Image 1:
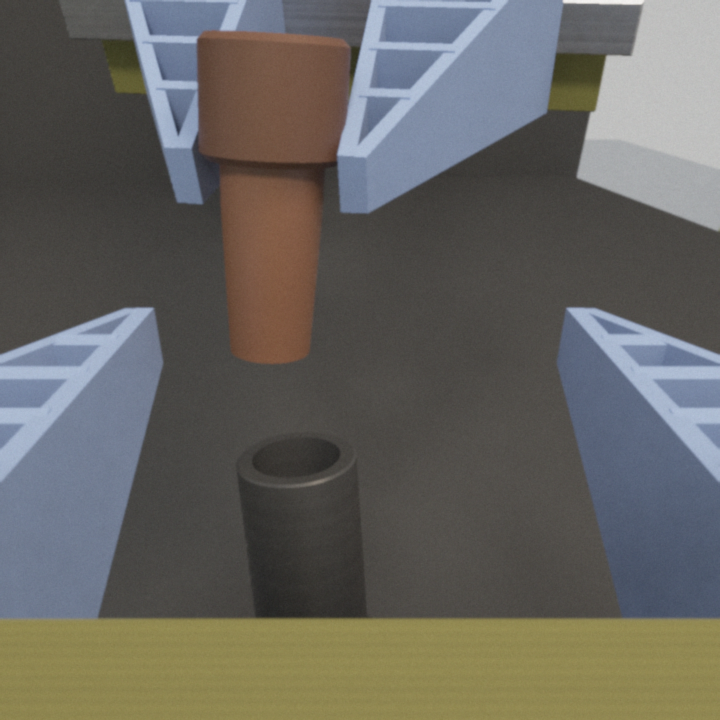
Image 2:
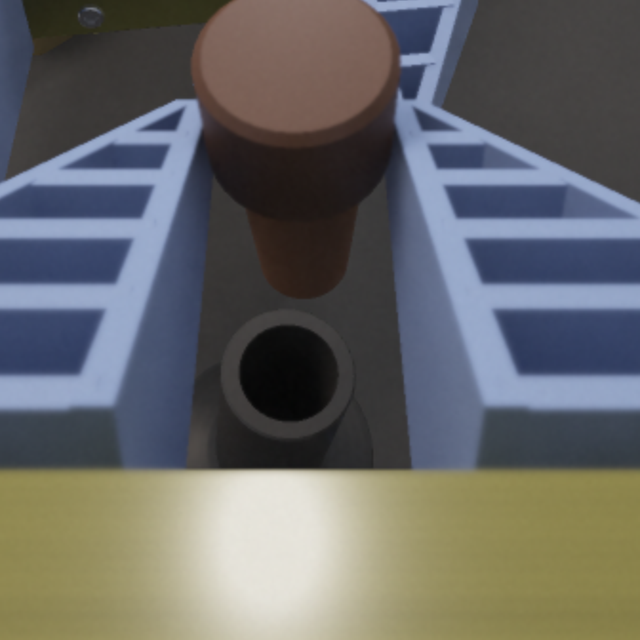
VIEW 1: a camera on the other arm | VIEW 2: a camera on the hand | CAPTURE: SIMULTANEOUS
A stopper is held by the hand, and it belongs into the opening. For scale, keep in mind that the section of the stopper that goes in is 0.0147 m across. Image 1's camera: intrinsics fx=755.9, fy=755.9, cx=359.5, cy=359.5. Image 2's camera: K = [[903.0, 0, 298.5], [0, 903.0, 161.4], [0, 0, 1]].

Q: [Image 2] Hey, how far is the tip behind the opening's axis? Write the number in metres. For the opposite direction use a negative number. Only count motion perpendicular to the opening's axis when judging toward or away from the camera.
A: 0.008
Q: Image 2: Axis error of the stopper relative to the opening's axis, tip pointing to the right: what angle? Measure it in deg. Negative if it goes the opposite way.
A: 7
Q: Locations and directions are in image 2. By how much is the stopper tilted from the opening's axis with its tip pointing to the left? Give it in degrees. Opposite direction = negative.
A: -7
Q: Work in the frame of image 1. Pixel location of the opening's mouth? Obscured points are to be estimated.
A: (296, 456)
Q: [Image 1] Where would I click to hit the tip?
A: (270, 349)
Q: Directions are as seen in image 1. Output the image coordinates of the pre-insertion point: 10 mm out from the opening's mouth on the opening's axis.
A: (291, 403)
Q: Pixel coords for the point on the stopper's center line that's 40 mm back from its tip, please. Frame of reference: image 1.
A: (274, 74)
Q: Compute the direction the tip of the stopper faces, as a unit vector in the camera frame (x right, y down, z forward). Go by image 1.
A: [-0.05, 0.93, 0.36]
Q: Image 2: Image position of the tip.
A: (304, 258)
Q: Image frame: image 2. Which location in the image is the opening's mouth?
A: (288, 372)
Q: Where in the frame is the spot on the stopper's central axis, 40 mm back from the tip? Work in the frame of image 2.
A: (297, 83)
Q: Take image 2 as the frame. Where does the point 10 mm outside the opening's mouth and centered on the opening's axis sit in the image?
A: (294, 349)
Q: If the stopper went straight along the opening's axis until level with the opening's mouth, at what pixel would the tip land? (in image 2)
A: (290, 320)
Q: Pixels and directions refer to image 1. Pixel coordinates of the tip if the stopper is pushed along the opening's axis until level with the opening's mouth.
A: (283, 479)
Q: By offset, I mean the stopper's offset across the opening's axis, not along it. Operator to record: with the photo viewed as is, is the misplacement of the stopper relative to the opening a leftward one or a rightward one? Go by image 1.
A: Leftward
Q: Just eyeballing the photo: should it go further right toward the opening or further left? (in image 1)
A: It should go further right.
